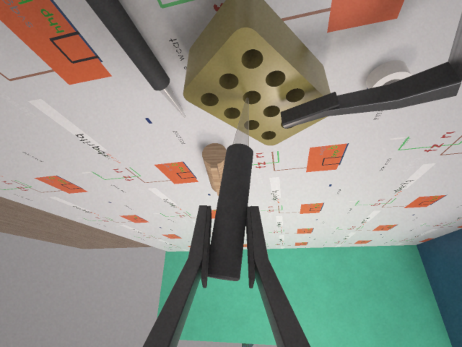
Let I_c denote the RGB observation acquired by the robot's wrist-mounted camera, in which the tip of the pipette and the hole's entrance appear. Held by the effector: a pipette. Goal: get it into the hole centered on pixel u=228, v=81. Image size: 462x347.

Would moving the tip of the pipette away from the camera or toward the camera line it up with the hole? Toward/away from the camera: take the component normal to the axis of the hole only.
toward
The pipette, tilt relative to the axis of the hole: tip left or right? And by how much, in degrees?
right, 7.3°
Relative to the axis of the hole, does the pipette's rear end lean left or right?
left
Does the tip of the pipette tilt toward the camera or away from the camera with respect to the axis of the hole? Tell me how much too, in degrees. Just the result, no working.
away, 0.4°
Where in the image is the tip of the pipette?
[247, 98]
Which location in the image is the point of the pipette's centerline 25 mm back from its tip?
[243, 127]
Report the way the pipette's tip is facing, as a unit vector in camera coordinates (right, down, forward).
[0.13, -0.88, 0.45]
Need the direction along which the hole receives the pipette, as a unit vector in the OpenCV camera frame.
[0.01, -0.89, 0.46]
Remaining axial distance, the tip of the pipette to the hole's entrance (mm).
1.6 mm
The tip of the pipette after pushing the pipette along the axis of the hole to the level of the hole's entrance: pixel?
[247, 97]
